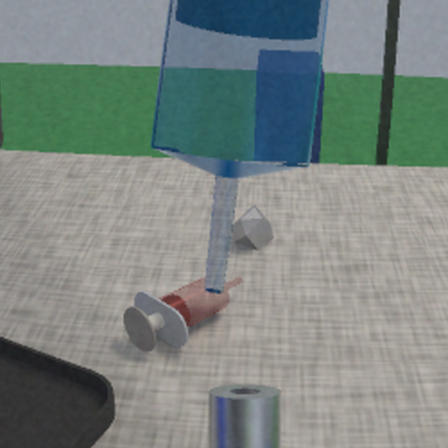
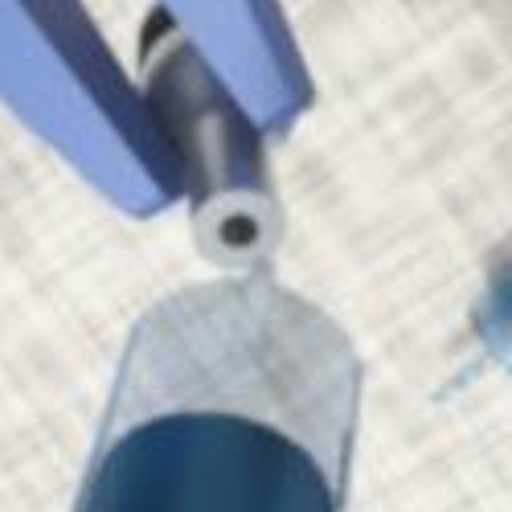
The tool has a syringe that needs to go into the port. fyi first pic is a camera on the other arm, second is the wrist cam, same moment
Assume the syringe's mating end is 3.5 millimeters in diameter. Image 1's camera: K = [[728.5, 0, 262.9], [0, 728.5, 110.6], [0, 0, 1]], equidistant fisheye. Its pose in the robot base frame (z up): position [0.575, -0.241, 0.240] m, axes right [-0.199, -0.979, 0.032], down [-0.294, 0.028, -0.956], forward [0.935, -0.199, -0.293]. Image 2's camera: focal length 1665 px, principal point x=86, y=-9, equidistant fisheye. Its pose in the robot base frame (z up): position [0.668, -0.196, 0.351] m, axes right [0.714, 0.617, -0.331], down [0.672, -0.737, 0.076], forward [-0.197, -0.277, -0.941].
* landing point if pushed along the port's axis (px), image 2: x=250, y=189
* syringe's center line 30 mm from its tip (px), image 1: x=238, y=90
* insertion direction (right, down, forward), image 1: [0.00, 0.98, -0.18]
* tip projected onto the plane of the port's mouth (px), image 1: x=213, y=395
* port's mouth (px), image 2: x=238, y=231

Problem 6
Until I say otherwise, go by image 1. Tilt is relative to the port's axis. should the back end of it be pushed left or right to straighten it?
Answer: left
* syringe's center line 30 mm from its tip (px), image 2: x=227, y=442
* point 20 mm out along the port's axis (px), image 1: x=244, y=263

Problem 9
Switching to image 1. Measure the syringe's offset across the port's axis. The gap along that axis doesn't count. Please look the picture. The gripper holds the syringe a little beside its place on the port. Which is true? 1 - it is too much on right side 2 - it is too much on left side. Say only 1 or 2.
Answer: 2

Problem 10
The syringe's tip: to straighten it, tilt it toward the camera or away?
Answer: Toward, by 9°.
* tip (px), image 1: x=213, y=291
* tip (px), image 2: x=263, y=269
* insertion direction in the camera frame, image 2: [0.01, -0.42, 0.91]

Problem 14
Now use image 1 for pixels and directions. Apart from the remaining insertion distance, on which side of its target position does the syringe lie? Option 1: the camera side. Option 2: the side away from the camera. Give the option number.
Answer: 1

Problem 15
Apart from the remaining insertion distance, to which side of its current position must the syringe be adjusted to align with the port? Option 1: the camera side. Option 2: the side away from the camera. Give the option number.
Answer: 2
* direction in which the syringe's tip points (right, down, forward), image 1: [-0.12, 0.99, -0.03]
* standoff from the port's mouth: 16.0 mm
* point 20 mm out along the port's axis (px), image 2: x=252, y=334
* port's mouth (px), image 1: x=244, y=391
